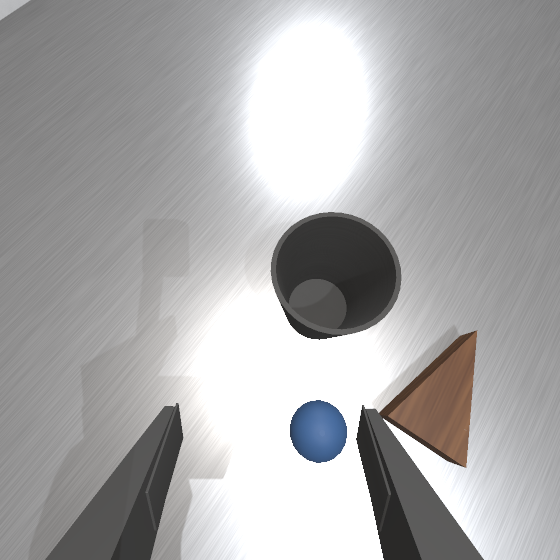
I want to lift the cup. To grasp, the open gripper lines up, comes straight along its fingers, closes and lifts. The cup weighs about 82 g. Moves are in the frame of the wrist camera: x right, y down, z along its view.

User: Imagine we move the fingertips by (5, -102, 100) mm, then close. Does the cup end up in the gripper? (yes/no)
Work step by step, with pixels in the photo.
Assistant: Open fingertips: (234, 199) and (331, 202)
Their height above the table: 120 mm
Way in: clear.
Between the pads: nothing. They close 20 mm to the side of it.
Answer: no

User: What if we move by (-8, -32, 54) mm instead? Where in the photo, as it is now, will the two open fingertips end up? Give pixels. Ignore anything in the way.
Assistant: (195, 315) and (318, 317)

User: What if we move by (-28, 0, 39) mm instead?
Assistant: (146, 385) and (281, 387)
